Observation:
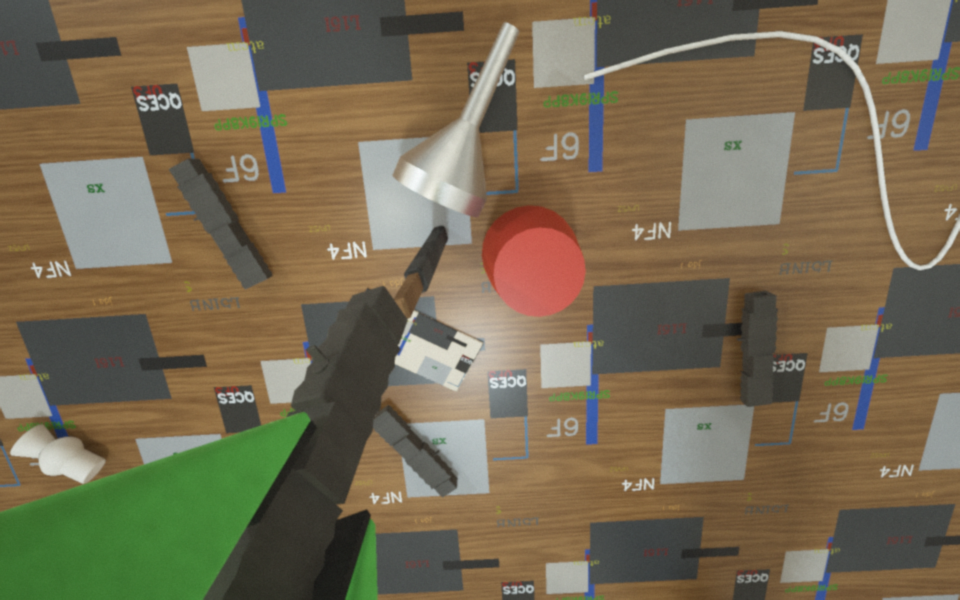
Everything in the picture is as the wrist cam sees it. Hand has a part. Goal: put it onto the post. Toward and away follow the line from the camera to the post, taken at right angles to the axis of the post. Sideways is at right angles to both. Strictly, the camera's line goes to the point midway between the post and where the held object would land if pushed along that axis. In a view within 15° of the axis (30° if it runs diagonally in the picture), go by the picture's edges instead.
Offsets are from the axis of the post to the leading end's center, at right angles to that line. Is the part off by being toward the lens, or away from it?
Toward the lens, 0.8 mm.
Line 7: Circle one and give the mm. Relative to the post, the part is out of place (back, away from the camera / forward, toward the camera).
Forward, toward the camera, 0.8 mm
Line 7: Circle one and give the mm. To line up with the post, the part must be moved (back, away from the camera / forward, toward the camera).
Back, away from the camera, 0.8 mm
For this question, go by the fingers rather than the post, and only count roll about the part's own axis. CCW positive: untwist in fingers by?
+2°
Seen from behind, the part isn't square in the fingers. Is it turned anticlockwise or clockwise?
clockwise
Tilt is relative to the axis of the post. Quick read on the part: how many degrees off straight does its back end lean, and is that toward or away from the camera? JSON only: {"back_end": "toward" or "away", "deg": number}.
{"back_end": "away", "deg": 21}
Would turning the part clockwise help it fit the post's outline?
Yes.
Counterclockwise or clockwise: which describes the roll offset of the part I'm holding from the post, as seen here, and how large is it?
Counterclockwise, 7°.
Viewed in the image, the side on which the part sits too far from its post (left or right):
Left
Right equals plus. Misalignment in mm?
-5.2 mm
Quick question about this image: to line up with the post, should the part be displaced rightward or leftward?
It should be displaced rightward.
